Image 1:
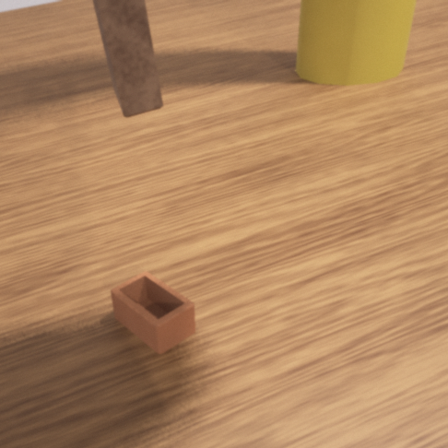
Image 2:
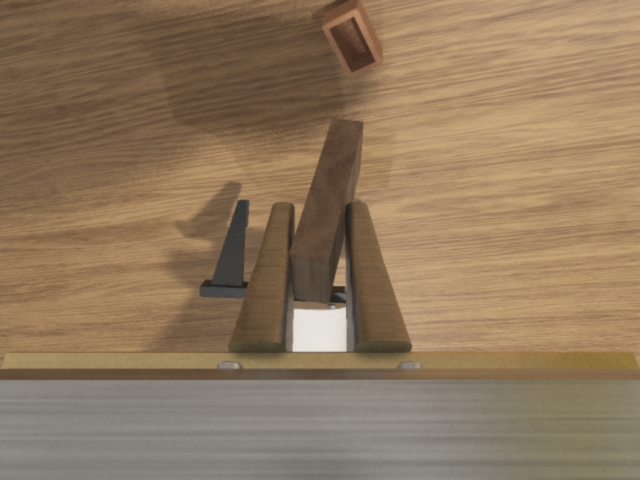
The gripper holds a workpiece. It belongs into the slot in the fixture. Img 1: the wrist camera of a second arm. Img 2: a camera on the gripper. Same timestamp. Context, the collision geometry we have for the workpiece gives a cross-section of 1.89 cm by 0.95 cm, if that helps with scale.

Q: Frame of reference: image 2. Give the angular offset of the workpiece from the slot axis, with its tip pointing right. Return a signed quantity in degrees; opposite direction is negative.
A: 6
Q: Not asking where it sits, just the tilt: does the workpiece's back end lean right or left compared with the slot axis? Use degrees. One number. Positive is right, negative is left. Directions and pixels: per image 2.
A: -6
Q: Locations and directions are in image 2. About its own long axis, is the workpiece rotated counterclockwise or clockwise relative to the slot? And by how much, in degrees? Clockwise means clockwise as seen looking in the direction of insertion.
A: clockwise, 29 degrees
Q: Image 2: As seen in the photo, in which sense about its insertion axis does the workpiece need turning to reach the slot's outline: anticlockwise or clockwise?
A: anticlockwise
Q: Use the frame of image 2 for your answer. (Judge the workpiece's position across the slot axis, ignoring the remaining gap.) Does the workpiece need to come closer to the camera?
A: Yes.
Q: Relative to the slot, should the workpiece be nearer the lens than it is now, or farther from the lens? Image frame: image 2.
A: Nearer
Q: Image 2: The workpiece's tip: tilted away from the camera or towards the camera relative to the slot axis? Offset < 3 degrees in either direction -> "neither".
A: towards
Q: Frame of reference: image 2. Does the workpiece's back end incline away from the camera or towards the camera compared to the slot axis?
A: away
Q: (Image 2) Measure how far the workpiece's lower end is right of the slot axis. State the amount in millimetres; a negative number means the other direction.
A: 1.9
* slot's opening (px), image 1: (151, 296)
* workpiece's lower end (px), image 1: (137, 99)
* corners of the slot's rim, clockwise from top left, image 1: (118, 289), (144, 275), (185, 303), (158, 319)
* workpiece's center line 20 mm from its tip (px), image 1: (119, 13)
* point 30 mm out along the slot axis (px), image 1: (142, 214)
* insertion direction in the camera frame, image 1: [0.11, 0.80, 0.59]
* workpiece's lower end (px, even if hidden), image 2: (347, 142)
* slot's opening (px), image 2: (352, 45)
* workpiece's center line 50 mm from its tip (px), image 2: (312, 270)
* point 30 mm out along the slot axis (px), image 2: (348, 84)
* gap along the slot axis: 63.1 mm
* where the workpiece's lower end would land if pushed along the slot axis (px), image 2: (357, 49)
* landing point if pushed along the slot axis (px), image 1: (157, 297)
